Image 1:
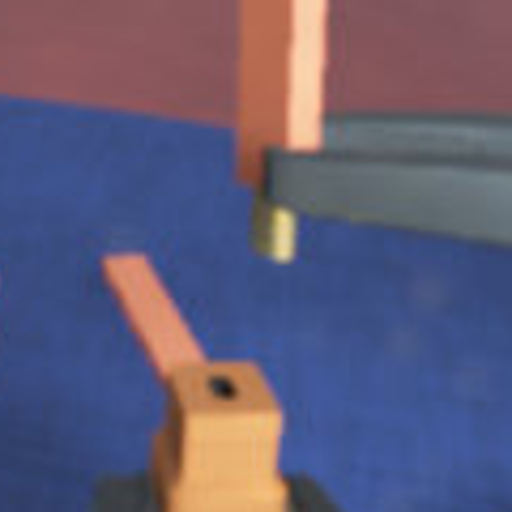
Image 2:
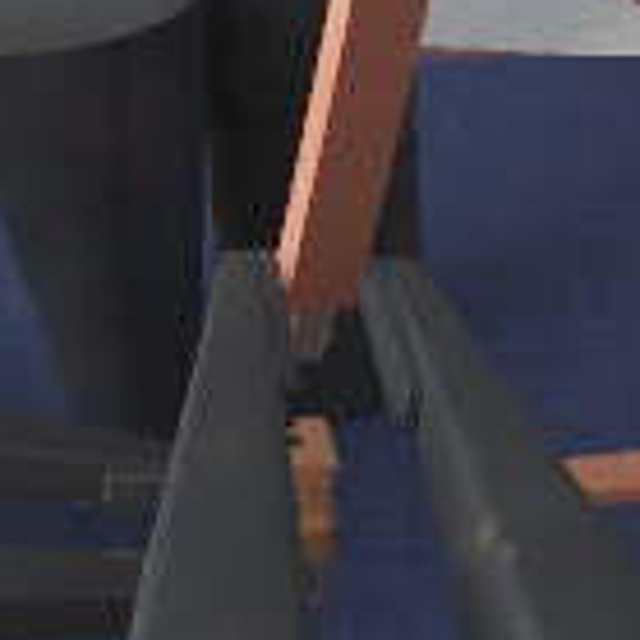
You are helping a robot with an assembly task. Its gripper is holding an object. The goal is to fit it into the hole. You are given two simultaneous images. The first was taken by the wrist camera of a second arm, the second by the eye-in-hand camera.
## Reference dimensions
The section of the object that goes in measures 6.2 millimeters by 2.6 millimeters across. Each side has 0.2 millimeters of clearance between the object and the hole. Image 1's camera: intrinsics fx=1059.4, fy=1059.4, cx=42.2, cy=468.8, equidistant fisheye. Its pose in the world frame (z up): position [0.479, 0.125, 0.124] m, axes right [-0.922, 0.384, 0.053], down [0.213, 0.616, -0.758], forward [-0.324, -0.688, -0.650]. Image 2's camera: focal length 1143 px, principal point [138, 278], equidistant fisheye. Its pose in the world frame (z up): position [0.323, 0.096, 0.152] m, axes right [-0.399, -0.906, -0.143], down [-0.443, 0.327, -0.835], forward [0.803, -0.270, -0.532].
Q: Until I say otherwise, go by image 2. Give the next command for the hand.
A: Swing the object's tail end 4 degrees left, pivoting on its tip. Twist it 20 degrees clockwise, as seen from its tail end. Move the object 0.9 mm left and 4.0 mm farther from the camera. Then push it straight in.

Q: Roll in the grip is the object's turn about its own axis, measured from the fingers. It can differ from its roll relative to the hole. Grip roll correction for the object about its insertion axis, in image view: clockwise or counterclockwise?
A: clockwise

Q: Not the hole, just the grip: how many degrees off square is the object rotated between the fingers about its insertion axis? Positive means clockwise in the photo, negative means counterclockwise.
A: -24°
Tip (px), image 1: [270, 253]
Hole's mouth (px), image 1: [222, 387]
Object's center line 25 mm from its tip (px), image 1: [281, 16]
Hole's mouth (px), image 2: [278, 441]
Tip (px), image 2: [300, 354]
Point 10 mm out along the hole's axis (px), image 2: [288, 375]
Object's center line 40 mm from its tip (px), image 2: [376, 21]
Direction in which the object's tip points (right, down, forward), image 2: [-0.13, 0.87, 0.48]
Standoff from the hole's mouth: 15.7 mm
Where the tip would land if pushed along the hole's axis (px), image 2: [282, 461]
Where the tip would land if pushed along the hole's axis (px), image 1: [258, 387]

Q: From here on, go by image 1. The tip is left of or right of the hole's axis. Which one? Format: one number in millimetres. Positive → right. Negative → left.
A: 4.0

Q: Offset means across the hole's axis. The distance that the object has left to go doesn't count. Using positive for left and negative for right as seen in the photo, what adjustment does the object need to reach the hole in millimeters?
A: +4.0 mm

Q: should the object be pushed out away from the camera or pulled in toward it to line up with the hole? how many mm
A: pulled in toward the camera, 0.9 mm

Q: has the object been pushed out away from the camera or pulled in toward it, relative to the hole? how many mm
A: pushed out away from the camera, 0.9 mm
